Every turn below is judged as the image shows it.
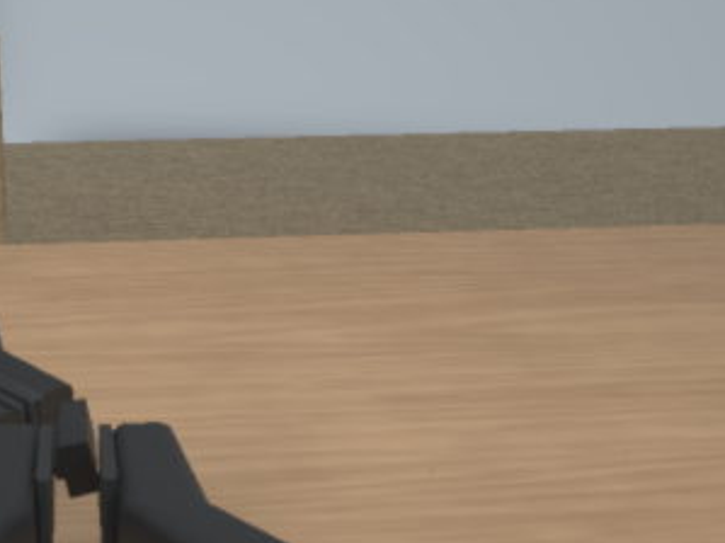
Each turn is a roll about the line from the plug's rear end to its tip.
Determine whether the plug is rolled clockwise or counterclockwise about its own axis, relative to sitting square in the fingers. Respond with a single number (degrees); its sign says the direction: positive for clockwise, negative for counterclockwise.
-13.8

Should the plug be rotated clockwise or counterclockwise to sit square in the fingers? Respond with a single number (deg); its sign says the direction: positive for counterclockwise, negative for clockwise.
-13.8
